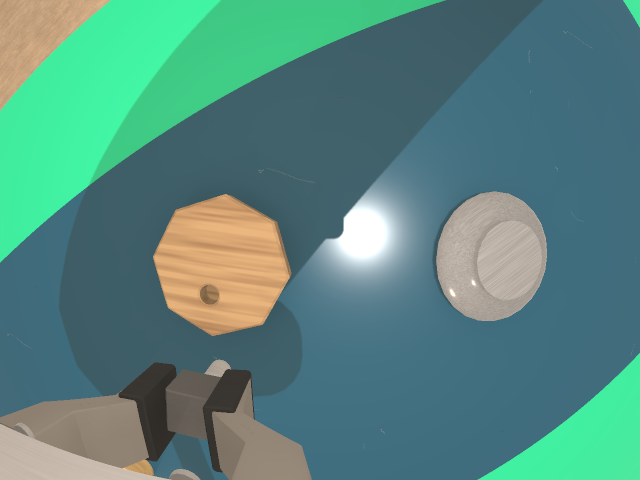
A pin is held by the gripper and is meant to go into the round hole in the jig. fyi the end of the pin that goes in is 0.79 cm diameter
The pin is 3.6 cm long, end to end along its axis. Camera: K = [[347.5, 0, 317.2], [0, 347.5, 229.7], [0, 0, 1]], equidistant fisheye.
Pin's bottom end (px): (220, 369)
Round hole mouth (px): (208, 295)
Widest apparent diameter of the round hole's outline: 20 px
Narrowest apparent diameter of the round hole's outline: 18 px
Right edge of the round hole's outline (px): (218, 295)
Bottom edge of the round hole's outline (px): (209, 305)
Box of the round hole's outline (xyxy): [199, 285, 218, 305]
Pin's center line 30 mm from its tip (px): (195, 407)
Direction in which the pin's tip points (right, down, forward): [0.00, -0.03, 1.00]
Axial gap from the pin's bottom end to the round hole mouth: 16 mm
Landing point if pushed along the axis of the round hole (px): (230, 353)

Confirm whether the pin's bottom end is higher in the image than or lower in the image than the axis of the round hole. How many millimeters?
Lower, 25 mm

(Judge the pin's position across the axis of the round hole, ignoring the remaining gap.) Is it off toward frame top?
No

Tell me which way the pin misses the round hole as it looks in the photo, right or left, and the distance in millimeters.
Right, 8 millimeters

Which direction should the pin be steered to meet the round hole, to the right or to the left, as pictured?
It should be steered to the left.
